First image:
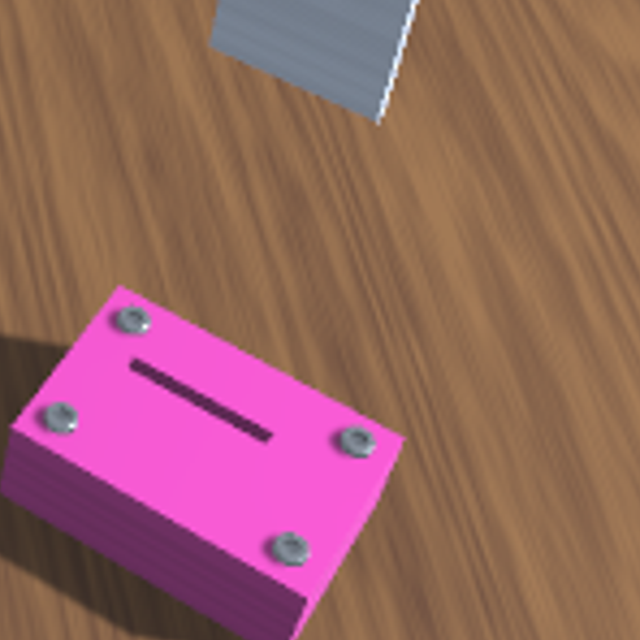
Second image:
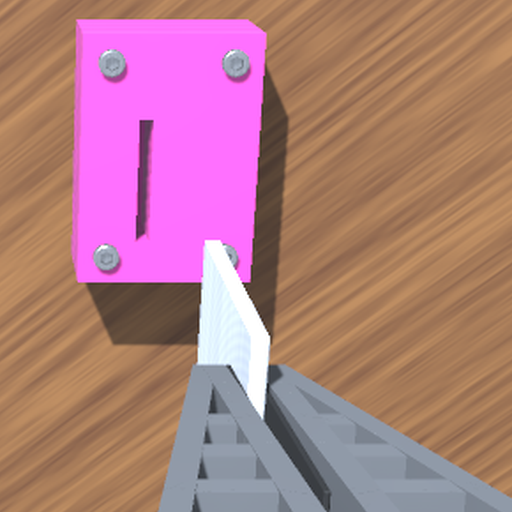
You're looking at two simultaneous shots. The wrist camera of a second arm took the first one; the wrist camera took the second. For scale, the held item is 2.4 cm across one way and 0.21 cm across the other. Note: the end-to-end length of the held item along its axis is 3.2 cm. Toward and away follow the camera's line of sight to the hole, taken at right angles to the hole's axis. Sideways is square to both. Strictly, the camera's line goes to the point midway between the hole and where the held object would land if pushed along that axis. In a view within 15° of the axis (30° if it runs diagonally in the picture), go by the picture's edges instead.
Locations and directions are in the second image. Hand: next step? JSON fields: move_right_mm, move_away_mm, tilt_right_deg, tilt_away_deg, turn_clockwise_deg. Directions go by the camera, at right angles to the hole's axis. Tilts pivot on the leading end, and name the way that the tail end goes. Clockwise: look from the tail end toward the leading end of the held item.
{"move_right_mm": -0.1, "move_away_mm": -0.1, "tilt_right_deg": 1, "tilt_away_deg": -2, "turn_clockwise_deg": 0}
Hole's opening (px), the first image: (198, 399)
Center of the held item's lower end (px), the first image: (294, 80)
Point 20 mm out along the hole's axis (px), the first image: (222, 320)
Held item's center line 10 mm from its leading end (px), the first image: (308, 25)
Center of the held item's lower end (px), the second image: (207, 321)
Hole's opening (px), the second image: (144, 181)
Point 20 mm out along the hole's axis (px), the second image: (157, 212)
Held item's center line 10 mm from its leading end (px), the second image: (219, 352)
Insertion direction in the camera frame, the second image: [0.00, -0.29, 0.96]
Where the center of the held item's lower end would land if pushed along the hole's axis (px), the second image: (144, 182)
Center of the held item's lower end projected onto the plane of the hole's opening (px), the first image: (197, 399)
